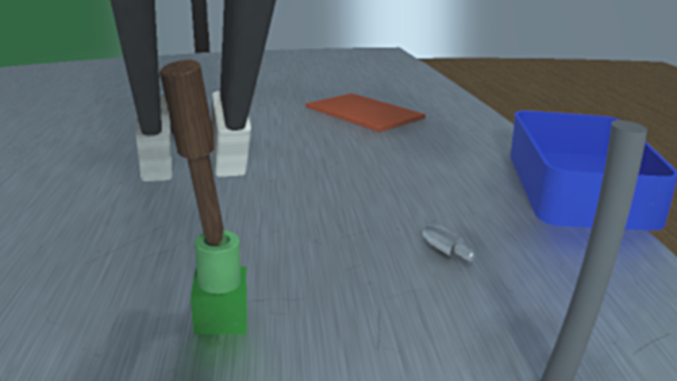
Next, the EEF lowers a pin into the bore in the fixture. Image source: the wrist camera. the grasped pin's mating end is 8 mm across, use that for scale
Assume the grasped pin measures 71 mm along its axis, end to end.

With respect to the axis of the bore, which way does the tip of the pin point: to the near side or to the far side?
far side
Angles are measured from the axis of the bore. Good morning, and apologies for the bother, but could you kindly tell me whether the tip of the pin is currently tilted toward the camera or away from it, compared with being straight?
Away
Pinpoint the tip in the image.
(215, 240)
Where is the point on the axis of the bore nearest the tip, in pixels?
(216, 238)
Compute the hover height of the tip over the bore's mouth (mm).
1
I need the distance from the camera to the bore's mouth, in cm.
20.4 cm
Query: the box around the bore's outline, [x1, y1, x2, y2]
[203, 233, 230, 246]
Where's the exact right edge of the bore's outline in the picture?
(230, 239)
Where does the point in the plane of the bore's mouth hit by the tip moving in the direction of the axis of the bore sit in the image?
(215, 241)
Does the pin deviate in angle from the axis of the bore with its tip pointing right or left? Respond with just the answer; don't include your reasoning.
right
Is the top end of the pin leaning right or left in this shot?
Left.
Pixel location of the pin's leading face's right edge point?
(222, 239)
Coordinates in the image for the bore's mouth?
(216, 240)
